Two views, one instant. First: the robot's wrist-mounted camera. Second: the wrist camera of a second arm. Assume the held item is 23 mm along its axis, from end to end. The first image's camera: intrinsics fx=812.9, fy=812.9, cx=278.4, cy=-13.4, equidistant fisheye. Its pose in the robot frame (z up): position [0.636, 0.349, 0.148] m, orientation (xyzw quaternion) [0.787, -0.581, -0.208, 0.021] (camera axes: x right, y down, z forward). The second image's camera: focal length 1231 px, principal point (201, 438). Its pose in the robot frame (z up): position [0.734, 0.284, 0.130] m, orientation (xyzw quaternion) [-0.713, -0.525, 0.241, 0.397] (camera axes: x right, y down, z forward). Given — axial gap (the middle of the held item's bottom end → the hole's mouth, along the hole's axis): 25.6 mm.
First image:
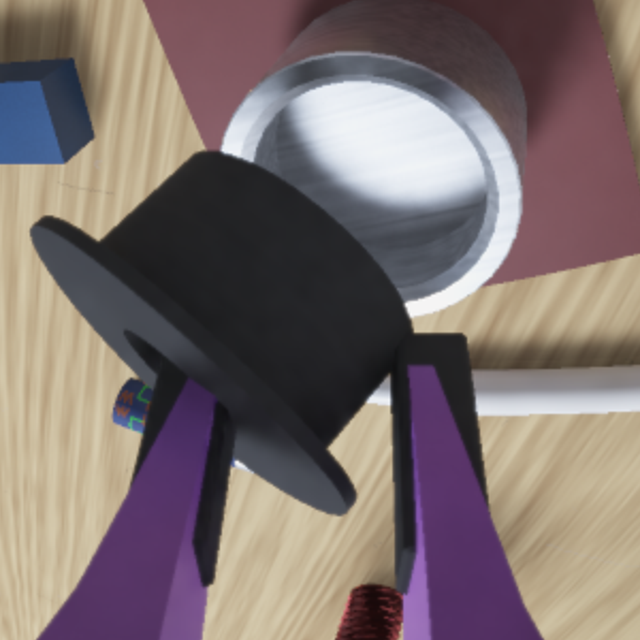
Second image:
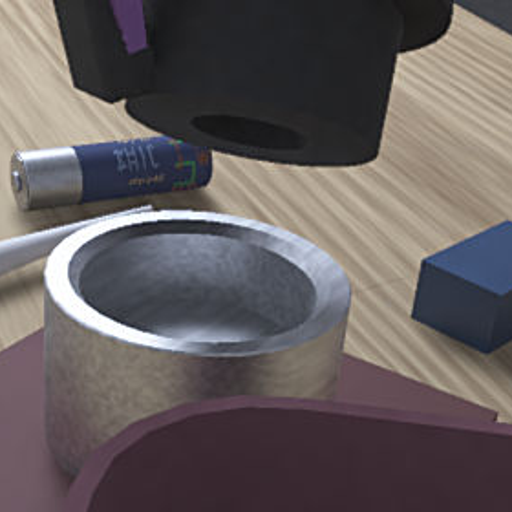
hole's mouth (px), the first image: (364, 198)
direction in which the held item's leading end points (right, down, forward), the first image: [0.64, -0.55, 0.54]
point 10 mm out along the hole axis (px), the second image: (203, 220)

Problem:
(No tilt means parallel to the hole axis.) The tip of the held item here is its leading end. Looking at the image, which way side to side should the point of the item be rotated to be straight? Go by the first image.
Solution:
Left
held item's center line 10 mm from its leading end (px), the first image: (244, 312)
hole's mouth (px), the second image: (199, 275)

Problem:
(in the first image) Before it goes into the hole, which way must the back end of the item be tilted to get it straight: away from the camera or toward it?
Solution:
The back end must be tilted 30.0° toward the camera.

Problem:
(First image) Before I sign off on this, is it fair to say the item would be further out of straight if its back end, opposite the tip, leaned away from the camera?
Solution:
Yes

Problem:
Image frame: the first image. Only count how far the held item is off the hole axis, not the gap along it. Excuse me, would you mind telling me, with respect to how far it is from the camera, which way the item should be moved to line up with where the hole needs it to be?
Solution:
Farther from the camera
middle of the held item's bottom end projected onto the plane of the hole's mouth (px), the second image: (236, 280)
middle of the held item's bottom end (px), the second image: (250, 133)
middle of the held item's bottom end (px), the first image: (292, 260)
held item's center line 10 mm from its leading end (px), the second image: (263, 69)
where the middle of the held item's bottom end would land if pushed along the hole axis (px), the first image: (338, 172)
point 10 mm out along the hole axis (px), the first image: (350, 231)
